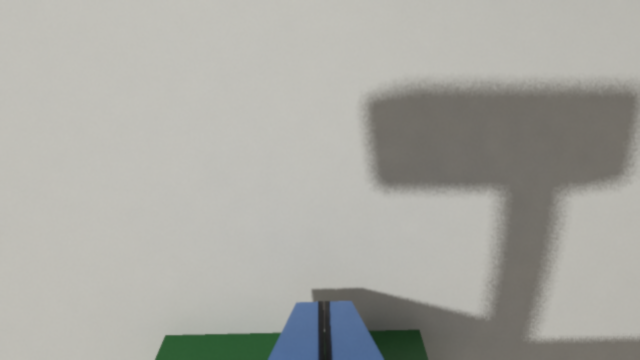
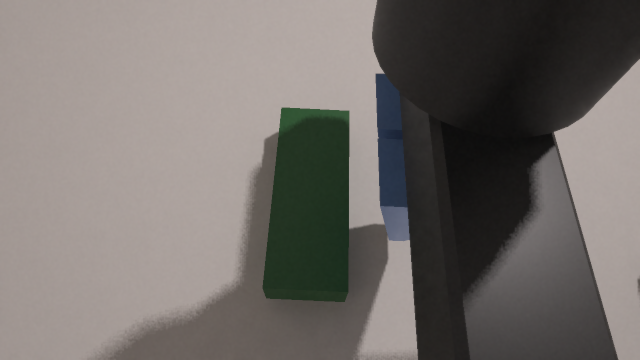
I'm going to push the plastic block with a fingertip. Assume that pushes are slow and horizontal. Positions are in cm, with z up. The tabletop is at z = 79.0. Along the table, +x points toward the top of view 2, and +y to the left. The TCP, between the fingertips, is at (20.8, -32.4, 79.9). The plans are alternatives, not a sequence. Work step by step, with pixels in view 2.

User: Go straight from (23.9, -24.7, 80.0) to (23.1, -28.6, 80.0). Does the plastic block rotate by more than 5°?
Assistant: Center of mass: (310, 198)
Path: (217, 156) to (304, 173)
Looking along the push, its line passes 1.0 cm left of the center of mass.
Pushing on the left turns it clockwise.
Answer: Yes

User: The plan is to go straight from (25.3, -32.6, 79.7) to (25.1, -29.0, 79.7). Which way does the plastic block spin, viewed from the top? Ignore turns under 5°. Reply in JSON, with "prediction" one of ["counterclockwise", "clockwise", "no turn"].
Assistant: Center of mass: (310, 198)
Path: (389, 138) to (314, 140)
Looking along the push, its line passes 3.1 cm right of the center of mass.
Pushing on the right turns it counterclockwise.
Answer: {"prediction": "counterclockwise"}

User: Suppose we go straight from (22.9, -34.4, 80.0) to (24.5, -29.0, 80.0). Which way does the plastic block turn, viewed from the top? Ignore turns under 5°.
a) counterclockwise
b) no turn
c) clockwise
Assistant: Center of mass: (310, 198)
Path: (435, 180) to (314, 147)
Looking along the push, its line passes 2.4 cm right of the center of mass.
Pushing on the right turns it counterclockwise.
Answer: a
